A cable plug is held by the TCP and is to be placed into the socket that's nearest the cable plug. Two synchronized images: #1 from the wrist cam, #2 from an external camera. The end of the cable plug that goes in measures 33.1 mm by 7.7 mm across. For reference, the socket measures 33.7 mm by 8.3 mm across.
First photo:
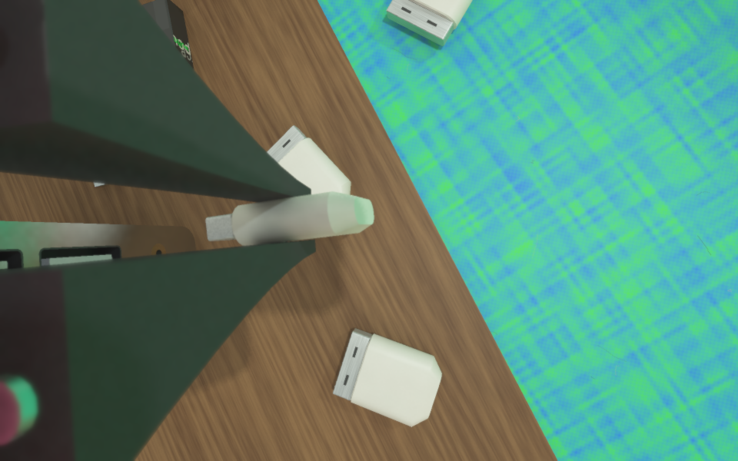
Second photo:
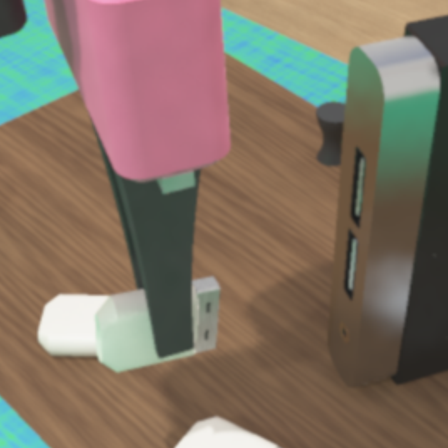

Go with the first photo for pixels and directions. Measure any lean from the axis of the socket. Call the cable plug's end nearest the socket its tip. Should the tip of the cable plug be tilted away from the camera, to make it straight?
No
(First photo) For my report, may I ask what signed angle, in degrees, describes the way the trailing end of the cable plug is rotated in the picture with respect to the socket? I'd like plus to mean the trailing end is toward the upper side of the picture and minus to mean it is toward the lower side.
+1.6°
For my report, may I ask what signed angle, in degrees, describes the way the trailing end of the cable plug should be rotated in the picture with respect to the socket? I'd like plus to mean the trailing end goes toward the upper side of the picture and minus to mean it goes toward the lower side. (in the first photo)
-1.6°
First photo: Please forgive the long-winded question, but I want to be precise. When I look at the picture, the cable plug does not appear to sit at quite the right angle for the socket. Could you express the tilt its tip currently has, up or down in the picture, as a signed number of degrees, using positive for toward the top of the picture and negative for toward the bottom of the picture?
-1.6°
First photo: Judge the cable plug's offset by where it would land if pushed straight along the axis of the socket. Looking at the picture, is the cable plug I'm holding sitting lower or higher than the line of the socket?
higher
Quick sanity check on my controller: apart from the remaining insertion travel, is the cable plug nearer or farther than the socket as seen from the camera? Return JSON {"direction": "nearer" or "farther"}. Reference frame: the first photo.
{"direction": "farther"}
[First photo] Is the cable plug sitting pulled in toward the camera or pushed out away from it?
Pushed out away from the camera, 0.9 mm.
